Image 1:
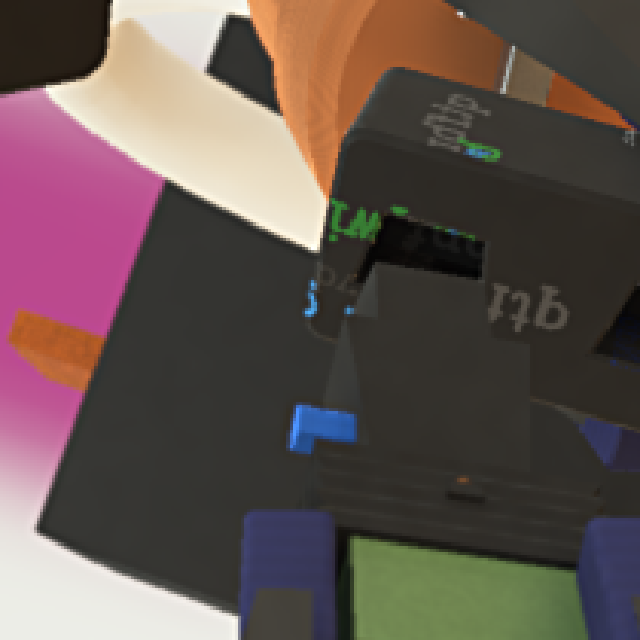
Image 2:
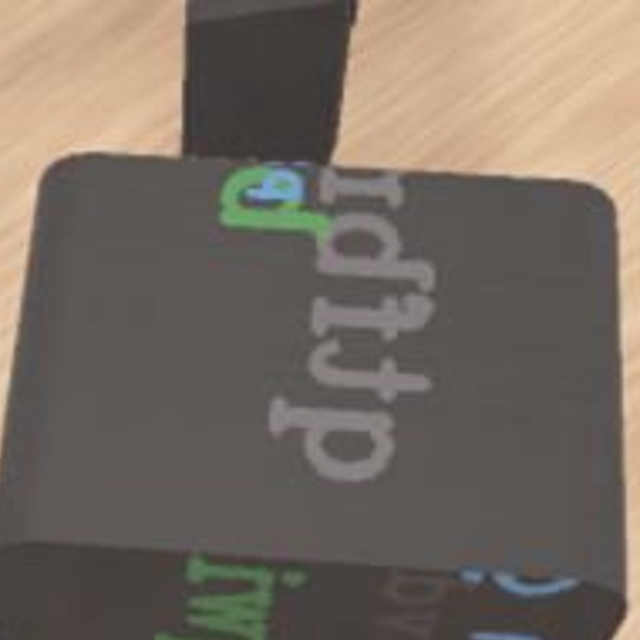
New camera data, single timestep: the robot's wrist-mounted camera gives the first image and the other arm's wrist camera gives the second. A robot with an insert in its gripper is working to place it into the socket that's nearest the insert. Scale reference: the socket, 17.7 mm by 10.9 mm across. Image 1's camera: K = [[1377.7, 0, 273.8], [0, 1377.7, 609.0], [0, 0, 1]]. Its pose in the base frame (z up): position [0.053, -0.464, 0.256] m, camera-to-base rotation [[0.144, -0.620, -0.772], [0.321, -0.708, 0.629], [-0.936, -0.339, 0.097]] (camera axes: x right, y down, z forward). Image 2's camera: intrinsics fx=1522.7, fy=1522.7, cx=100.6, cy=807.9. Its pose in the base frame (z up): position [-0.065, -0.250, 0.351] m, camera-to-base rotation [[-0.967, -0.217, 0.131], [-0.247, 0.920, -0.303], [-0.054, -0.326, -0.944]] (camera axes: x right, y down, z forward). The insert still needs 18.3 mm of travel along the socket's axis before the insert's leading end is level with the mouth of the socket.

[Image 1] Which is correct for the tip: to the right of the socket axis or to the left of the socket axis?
right
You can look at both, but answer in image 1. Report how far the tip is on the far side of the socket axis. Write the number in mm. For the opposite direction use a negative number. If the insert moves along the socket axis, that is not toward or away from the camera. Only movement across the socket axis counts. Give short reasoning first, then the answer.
Image 1: tip at (417,307), socket at (423,266)
Image 2: tip at (258,119), socket at (304,330)
Let g be the gap along the axis, d the offset away from image 1's camera, and s the offset to the right in image 1
s ≈ 1.2 mm
In image 1 it looks 4.7 mm out along the axis: 0.45 g + 0.89 d - 0.01 s = 4.7
In image 2 it looks 13.4 mm out along the axis: 0.78 g + 0.03 d - 0.63 s = 13.4
Solving: g = 18.3 mm, d = -4.0 mm
Answer: -4.0
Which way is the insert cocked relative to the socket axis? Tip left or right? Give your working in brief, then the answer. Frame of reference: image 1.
Tip at (417,307)
50 mm back along its center line: (446,579)
If it were straight, that would be at (323,546)
The difference has a component of 127.2 px right
At about 10.46 px/mm, that's 127.2 / 10.46 = 12.2 mm
Its back end leans asin(12.2 / 50) = 14° that way, so its tip points left
Answer: left
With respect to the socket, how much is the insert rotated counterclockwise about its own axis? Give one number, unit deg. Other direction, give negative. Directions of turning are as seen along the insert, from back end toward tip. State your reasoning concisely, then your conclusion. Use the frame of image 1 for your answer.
Across its tip, its midline runs from (354,296) to (480,318)
Matched to the socket, that would run from (353,296) to (481,317)
So it's rolled about 1° clockwise
Answer: -1
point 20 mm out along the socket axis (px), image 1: (394,336)
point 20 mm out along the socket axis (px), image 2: (320,84)
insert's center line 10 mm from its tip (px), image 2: (266,41)
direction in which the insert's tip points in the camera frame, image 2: [-0.12, 0.81, -0.57]
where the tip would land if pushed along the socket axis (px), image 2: (240,343)
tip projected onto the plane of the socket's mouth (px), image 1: (442,244)
